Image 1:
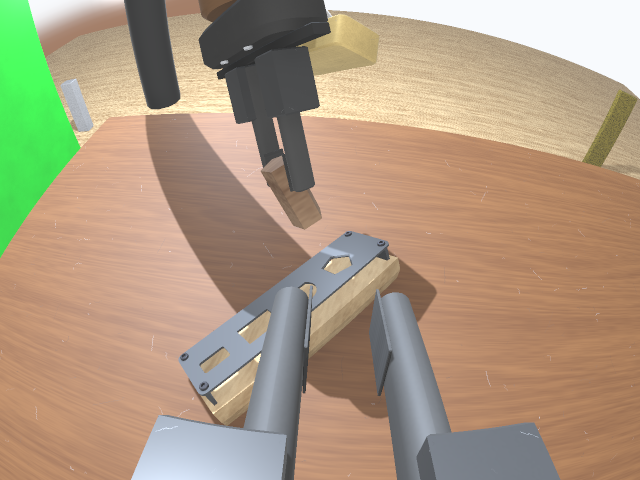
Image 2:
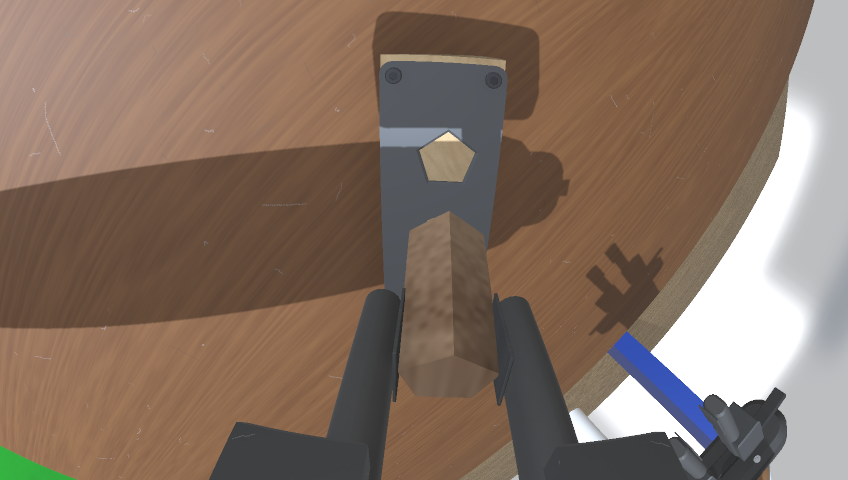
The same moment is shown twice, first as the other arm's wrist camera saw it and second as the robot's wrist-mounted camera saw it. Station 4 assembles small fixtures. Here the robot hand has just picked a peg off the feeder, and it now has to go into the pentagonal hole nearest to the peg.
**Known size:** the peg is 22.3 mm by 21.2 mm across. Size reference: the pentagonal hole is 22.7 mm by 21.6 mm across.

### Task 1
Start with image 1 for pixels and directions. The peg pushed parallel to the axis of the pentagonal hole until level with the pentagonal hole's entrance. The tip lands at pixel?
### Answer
(327, 270)
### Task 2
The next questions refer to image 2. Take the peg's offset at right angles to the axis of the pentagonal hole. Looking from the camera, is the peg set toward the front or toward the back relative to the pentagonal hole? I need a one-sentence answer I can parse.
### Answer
It is set toward the back.
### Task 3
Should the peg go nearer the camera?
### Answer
Yes
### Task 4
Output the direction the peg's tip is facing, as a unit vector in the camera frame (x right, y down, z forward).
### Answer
[0.03, -0.67, 0.75]
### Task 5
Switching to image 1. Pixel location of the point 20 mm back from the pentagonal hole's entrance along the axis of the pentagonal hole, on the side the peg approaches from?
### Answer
(330, 241)
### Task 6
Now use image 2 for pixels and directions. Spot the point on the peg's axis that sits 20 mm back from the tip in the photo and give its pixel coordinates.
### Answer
(446, 291)
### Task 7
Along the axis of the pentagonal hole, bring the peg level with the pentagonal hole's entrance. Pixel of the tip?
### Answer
(443, 183)
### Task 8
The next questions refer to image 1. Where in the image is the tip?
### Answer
(308, 218)
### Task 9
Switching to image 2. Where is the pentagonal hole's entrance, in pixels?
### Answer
(446, 160)
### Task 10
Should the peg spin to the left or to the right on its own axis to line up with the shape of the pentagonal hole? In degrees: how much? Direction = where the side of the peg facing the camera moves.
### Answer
Left, 1 degree
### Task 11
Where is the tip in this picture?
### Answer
(445, 241)
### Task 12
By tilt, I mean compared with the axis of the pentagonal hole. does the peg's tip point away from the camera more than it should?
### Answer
no
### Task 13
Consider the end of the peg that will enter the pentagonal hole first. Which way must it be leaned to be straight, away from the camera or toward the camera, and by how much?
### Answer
Away from the camera, 10°
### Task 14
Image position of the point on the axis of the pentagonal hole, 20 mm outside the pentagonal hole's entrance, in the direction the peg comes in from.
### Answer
(448, 179)
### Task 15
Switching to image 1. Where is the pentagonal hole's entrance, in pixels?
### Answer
(337, 263)
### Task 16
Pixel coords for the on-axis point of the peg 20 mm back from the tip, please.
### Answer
(295, 195)
